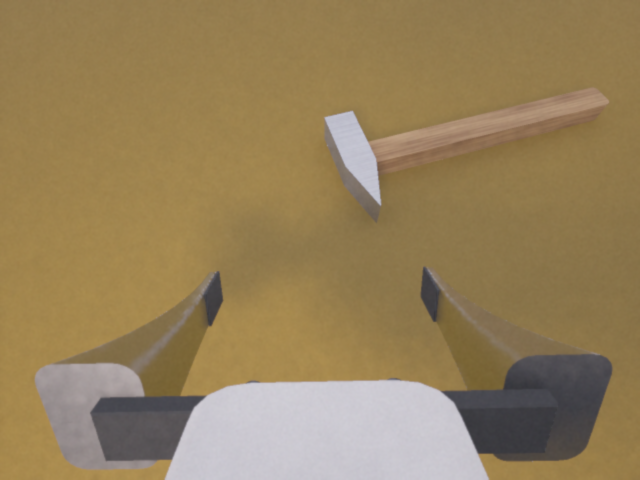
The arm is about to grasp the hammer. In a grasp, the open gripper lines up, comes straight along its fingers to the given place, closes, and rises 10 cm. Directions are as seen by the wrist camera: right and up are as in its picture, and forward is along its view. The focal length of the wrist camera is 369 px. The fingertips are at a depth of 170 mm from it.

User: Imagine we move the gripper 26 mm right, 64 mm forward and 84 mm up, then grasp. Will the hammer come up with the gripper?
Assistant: No.

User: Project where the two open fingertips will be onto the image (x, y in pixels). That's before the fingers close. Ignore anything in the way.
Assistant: [288, 140] and [433, 137]

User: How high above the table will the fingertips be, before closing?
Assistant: 32 mm
